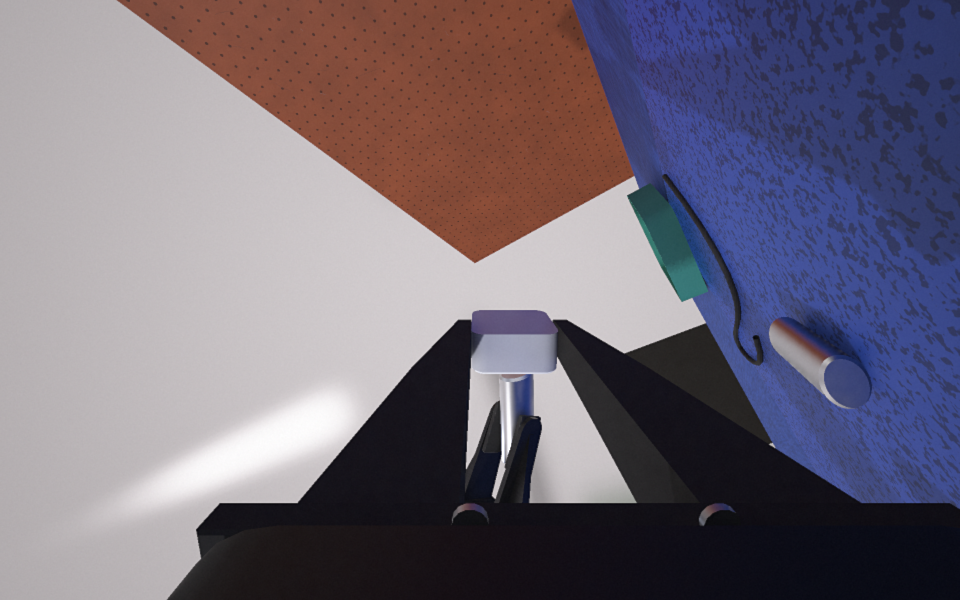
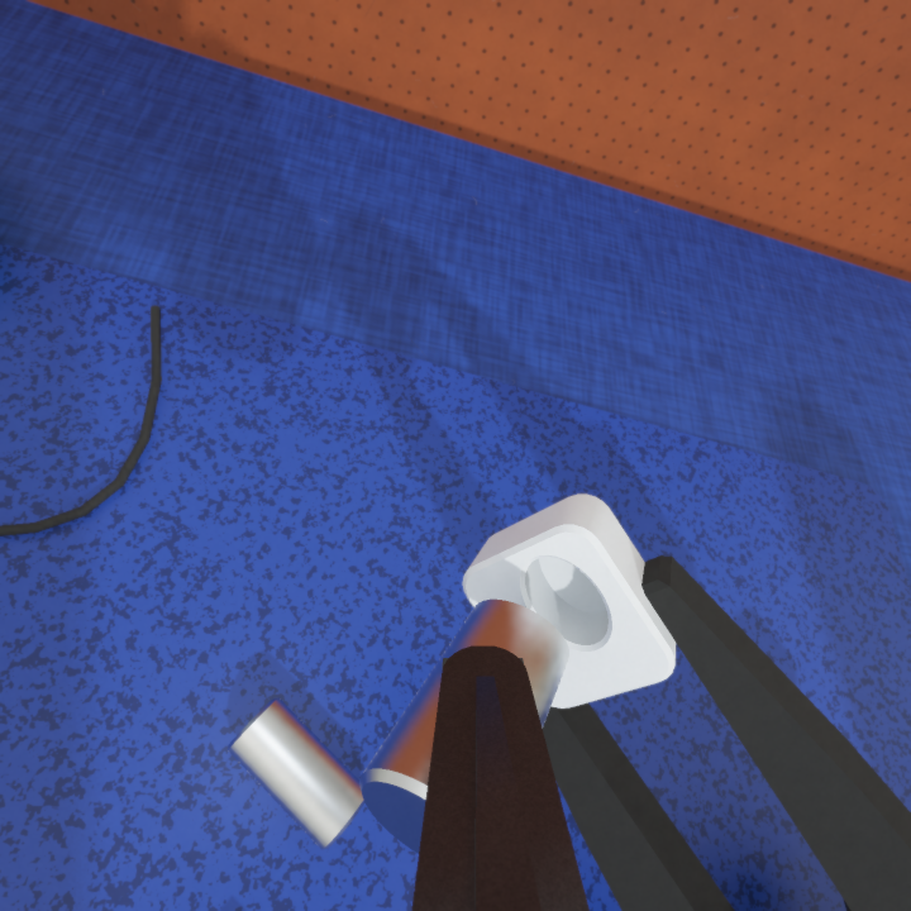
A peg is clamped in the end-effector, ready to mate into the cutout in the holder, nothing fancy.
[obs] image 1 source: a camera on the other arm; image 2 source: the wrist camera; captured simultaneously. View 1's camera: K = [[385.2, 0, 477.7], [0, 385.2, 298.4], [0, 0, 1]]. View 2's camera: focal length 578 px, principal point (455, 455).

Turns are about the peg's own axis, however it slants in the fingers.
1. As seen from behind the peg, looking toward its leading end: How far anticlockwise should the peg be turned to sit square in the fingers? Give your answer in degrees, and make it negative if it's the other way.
16

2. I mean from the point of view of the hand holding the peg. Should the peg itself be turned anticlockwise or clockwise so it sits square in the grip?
Anticlockwise

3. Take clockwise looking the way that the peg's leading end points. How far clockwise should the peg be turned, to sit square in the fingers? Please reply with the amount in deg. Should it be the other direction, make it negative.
-16
